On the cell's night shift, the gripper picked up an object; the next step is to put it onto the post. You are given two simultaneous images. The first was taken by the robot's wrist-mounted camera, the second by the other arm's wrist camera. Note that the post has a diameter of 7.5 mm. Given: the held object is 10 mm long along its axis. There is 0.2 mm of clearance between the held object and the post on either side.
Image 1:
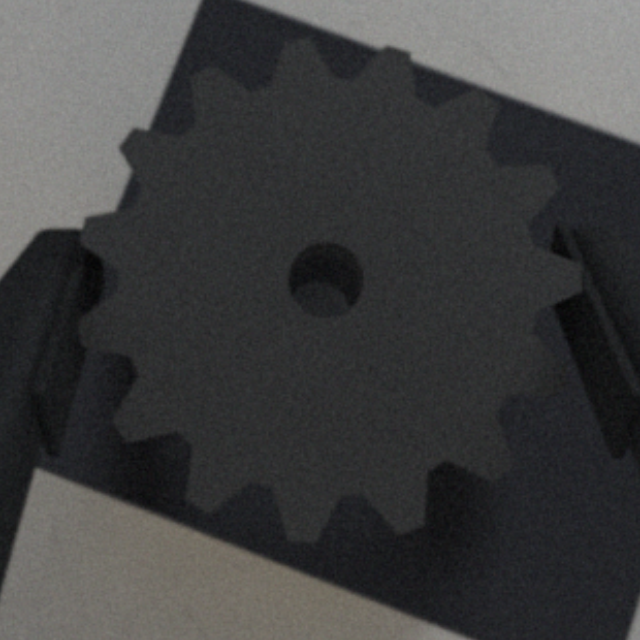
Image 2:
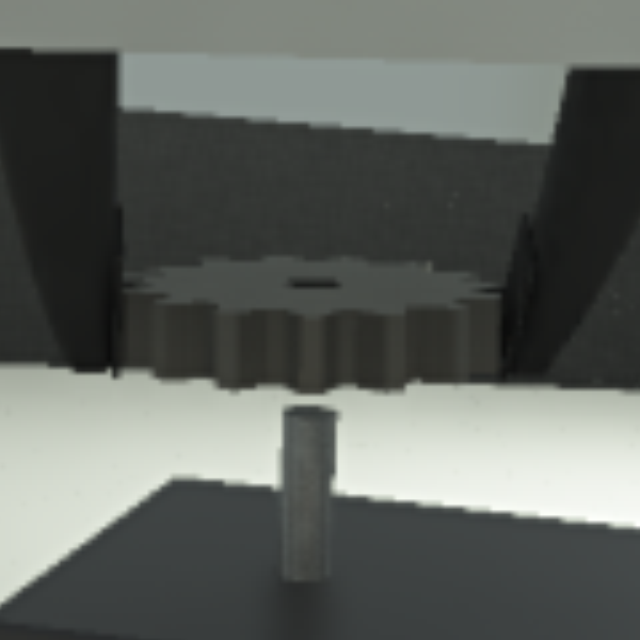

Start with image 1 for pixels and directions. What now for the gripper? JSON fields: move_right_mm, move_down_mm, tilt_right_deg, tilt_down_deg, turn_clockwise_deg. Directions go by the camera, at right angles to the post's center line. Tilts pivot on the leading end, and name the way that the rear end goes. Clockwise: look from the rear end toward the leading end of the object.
{"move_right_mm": -0.2, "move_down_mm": 2.6, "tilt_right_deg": 2, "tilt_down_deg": 2, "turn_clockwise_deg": 0}

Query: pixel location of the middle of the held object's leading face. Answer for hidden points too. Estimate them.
(322, 287)

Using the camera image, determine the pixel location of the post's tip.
(318, 311)

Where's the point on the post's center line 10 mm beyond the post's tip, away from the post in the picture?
(323, 309)

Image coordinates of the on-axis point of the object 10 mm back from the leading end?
(325, 279)

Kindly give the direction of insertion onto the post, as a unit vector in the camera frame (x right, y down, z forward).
[0.00, 0.12, 0.99]

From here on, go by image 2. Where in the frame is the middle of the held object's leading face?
(312, 356)

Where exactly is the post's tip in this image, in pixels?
(310, 411)

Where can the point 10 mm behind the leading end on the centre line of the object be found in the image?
(313, 285)

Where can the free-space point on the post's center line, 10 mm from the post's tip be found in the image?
(313, 340)

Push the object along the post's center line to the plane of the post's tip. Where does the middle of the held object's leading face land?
(309, 407)

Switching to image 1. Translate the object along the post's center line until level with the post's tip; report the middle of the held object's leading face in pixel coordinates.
(319, 290)

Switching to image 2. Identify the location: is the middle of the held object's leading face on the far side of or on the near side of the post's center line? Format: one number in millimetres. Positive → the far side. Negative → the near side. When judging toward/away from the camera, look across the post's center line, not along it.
+2.6

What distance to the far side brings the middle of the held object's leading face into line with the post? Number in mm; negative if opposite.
-2.6
